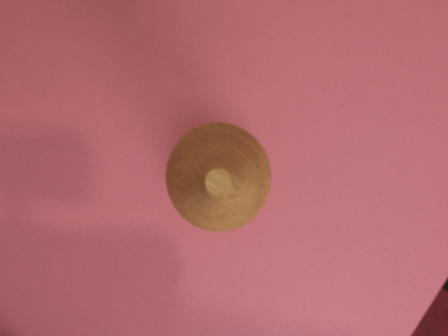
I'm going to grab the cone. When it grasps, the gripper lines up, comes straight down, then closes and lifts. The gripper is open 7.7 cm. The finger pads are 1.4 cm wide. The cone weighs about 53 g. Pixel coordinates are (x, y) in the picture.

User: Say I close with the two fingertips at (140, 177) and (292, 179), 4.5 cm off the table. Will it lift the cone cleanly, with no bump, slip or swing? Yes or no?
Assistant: Yes
